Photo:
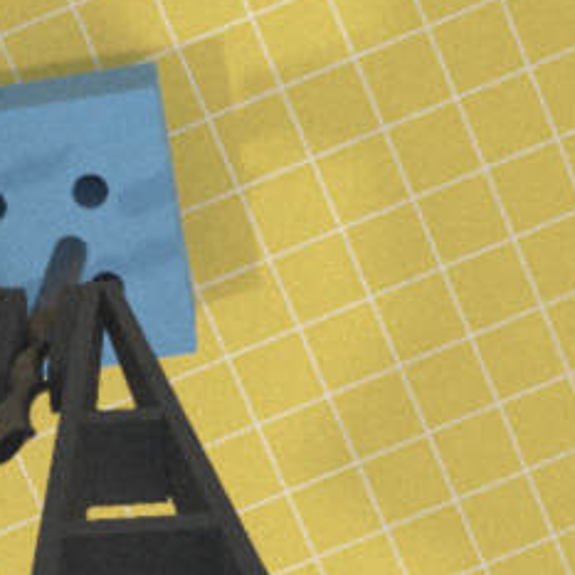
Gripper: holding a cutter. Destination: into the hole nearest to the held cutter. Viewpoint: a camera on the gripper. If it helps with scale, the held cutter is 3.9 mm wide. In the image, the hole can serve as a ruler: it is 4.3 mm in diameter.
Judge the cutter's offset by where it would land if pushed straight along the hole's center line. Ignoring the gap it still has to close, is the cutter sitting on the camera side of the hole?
No
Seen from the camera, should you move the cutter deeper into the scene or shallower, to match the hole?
Shallower
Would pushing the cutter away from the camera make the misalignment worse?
Yes
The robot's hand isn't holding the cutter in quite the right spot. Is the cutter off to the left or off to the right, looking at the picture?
It's off to the left.
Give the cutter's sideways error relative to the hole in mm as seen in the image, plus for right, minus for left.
-1 mm
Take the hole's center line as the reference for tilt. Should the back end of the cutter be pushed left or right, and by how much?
Right, 2°
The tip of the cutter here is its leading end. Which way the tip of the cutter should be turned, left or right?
It should be turned to the left.
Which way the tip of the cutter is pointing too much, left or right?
It points too much to the right.
